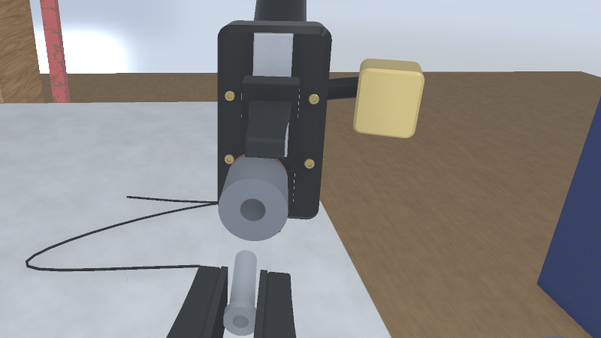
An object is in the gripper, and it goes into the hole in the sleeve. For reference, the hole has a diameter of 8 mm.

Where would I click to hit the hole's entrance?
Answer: [252, 210]
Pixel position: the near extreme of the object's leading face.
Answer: [247, 250]
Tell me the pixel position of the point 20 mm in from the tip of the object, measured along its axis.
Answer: [241, 312]
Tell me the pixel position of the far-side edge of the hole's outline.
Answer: [251, 221]
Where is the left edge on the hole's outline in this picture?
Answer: [240, 208]
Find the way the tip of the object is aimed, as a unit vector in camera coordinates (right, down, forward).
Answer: [0.10, -0.32, 0.94]
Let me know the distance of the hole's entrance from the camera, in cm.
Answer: 14.2 cm
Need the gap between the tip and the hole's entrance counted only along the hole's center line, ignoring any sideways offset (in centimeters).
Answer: 2.09 cm
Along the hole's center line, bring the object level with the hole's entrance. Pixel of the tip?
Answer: [251, 221]
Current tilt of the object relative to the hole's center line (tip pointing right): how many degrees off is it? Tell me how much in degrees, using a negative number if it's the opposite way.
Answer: -2
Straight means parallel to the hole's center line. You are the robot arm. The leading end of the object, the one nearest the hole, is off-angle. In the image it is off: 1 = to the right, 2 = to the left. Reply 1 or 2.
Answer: 2
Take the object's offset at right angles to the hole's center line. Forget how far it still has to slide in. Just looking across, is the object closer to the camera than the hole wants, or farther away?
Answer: farther away
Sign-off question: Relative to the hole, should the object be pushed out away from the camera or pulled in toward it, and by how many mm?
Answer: In toward the camera, 3.9 mm
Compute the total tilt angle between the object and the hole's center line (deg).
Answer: 3 deg
